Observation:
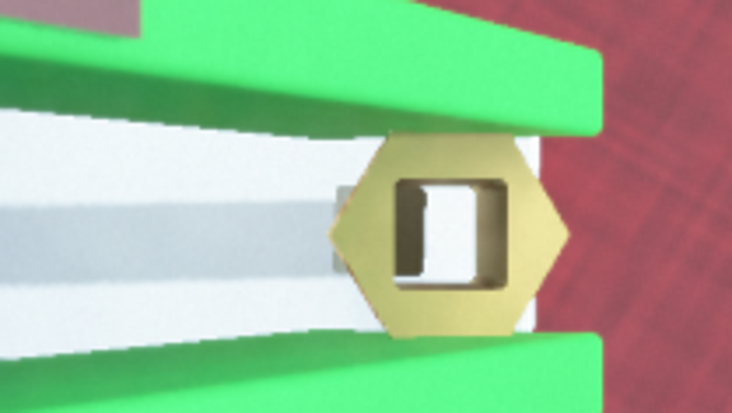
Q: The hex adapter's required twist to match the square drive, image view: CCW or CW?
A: CW
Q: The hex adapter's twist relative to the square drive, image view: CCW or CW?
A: CCW
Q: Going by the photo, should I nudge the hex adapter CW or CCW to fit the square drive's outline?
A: Nudge it 2° CW.
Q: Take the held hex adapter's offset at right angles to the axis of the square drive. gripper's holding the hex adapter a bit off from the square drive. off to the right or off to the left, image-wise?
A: to the right
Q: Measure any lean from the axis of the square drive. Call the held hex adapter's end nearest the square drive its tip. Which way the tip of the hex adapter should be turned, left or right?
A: It should be turned to the right.
